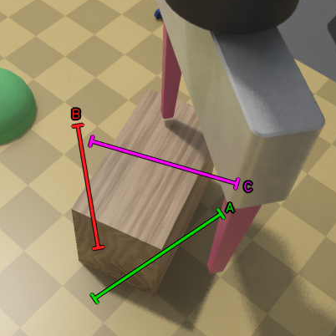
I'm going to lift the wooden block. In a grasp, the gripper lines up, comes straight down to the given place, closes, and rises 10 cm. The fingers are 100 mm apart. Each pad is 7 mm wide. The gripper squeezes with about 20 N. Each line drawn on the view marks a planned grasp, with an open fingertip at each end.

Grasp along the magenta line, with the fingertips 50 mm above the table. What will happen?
It's held firmly, and lifts cleanly.
